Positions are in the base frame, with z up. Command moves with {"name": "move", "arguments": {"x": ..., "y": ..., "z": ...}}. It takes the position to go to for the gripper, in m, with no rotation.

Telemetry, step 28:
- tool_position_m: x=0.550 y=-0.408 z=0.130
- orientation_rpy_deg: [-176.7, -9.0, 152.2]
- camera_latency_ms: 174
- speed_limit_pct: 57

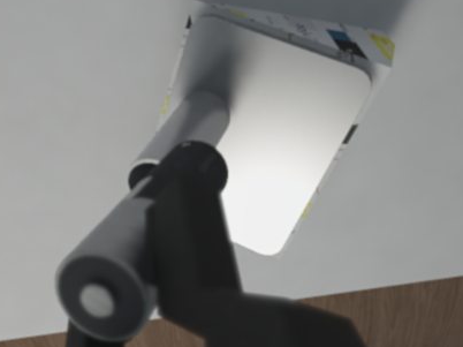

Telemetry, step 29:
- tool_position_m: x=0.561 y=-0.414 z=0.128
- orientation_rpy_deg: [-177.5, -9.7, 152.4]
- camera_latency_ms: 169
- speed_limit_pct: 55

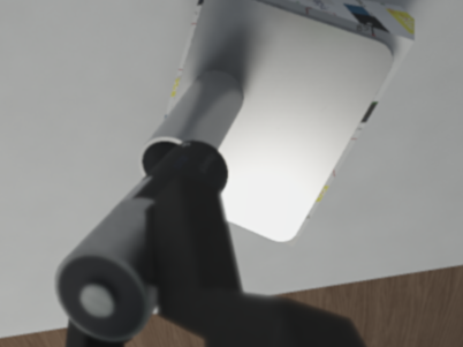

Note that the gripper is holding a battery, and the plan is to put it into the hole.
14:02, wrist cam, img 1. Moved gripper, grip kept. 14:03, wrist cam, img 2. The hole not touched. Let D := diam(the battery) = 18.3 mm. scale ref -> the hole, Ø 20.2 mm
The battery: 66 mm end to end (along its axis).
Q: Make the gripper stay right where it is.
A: {"name": "move", "arguments": {"x": 0.561, "y": -0.414, "z": 0.128}}
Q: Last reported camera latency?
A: 169 ms
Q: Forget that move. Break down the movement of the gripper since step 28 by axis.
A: x=0.011 y=-0.006 z=-0.002
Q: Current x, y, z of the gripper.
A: x=0.561 y=-0.414 z=0.128
